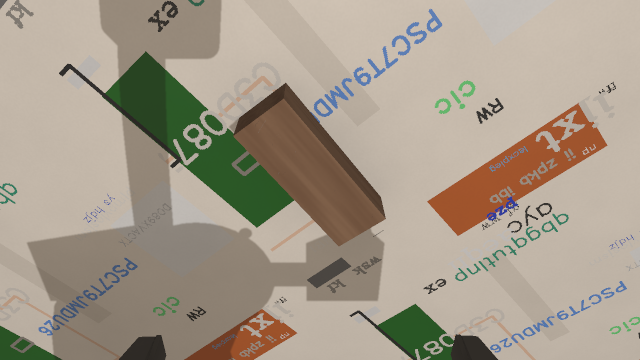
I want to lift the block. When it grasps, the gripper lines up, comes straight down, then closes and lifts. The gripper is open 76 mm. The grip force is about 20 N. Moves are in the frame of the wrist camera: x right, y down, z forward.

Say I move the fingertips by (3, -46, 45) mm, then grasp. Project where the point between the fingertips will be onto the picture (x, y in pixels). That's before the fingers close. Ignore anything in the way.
(320, 173)

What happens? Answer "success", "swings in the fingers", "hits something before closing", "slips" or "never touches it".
success

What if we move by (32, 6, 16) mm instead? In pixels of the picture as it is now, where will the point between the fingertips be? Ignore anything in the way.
(417, 344)

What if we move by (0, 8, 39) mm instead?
(312, 328)

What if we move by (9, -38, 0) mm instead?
(344, 200)

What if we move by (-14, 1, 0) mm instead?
(256, 347)

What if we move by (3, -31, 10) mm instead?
(321, 222)

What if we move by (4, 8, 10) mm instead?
(323, 358)

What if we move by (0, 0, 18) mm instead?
(311, 323)
